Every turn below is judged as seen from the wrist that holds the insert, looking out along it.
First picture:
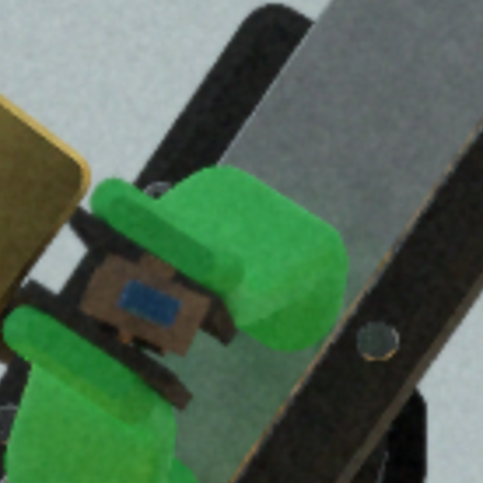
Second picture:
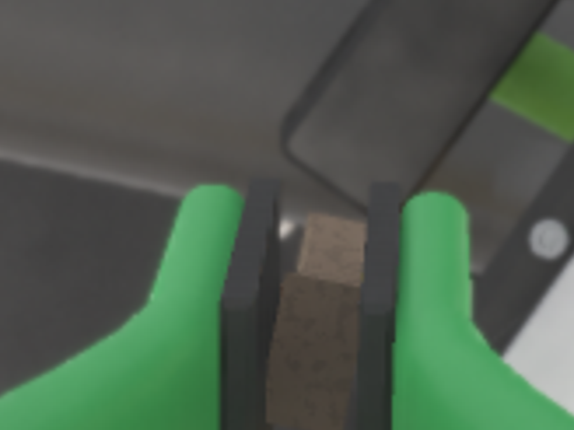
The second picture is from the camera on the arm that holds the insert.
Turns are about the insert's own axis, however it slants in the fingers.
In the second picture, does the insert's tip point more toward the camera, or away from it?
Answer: away
